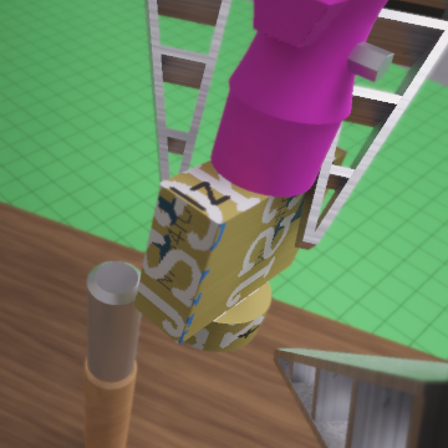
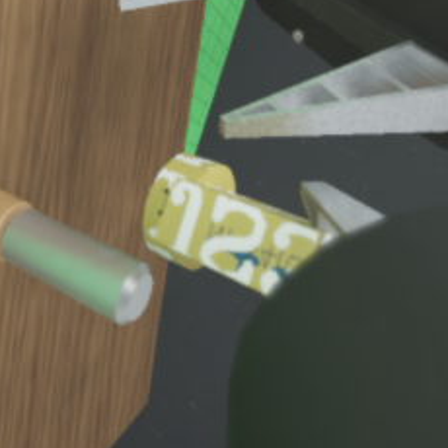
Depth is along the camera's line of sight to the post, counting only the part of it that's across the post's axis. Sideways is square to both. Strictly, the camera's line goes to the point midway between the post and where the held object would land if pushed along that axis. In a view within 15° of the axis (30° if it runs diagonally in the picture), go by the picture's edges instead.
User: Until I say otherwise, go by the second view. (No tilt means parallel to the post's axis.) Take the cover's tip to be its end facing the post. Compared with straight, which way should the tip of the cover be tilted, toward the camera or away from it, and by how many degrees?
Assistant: Toward the camera, 6°
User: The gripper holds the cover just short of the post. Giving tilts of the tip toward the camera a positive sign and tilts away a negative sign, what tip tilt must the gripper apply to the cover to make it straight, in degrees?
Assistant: +6°
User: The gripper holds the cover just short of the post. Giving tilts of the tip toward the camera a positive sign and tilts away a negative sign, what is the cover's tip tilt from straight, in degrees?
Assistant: -6°
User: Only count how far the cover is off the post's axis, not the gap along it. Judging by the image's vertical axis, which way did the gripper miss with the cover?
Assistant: Up
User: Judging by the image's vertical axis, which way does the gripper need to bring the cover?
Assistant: Down
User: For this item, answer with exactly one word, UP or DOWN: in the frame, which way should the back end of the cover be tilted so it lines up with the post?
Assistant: UP
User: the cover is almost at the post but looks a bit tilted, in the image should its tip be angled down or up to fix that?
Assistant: its tip should be angled down.
